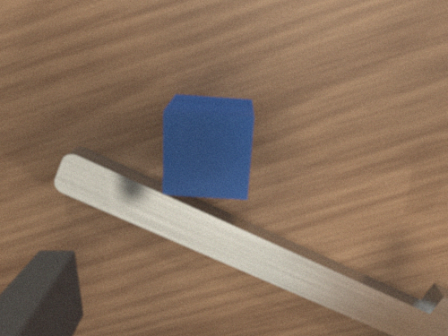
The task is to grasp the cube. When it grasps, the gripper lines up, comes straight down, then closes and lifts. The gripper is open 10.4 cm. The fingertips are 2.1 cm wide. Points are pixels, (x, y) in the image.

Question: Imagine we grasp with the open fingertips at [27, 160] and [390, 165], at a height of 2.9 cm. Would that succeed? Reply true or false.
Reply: false
